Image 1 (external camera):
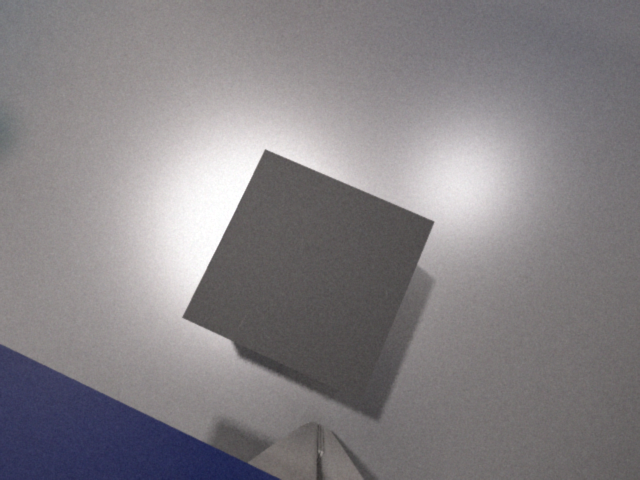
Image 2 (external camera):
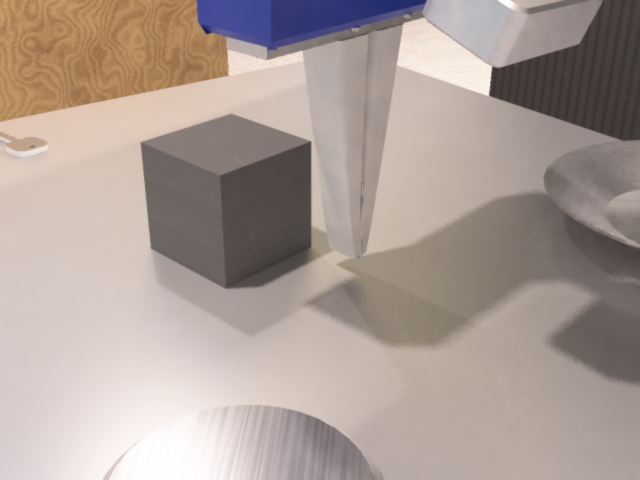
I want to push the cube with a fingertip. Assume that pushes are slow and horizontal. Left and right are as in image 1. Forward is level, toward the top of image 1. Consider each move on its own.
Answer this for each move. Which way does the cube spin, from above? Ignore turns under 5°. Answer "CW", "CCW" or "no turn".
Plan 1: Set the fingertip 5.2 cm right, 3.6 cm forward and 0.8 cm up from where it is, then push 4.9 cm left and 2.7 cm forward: no turn
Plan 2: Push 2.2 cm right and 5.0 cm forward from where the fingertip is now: CCW
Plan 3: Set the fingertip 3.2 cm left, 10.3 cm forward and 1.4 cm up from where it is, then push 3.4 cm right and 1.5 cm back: CW
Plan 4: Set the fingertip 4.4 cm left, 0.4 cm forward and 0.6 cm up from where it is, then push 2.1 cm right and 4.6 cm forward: CW
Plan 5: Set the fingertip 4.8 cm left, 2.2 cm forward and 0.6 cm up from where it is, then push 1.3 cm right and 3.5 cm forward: CW
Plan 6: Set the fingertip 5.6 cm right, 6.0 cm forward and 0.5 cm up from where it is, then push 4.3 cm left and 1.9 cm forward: CCW
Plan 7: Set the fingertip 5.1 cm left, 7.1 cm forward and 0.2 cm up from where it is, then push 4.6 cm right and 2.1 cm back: CCW
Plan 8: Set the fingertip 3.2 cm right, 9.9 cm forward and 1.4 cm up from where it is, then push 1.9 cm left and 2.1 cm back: no turn
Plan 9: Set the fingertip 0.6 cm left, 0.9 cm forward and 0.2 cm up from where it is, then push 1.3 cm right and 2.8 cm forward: CCW
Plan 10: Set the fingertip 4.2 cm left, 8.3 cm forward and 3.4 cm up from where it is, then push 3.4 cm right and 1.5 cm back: no turn
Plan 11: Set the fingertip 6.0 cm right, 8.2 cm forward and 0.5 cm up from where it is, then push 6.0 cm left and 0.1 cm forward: CCW
